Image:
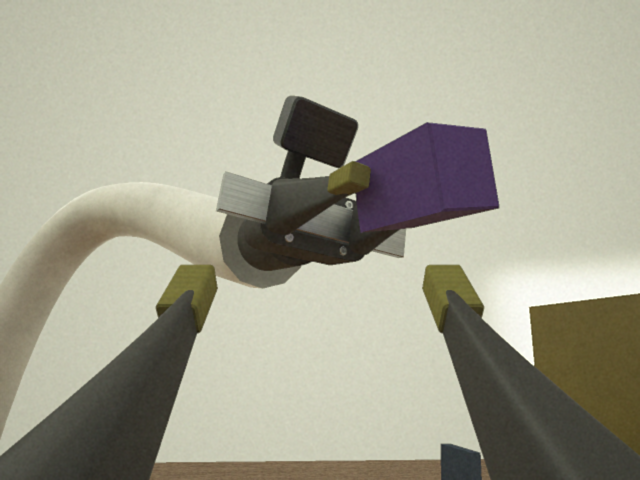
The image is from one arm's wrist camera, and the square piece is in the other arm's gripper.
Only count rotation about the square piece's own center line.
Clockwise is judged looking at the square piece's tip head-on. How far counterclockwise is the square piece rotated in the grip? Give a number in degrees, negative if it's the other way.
17
